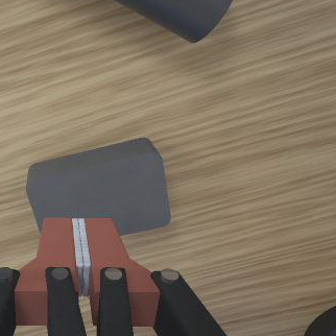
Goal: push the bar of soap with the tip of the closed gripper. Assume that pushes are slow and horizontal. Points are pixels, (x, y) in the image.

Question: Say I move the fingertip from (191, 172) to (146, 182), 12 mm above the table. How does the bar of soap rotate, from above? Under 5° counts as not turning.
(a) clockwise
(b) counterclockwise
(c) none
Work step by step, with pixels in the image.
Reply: In the image, it goes mostly left.
The center of mass is at (97, 194).
The push's line passes through the center of mass.
Pushing left, through the center of mass, slides it with almost no turn.
Answer: c
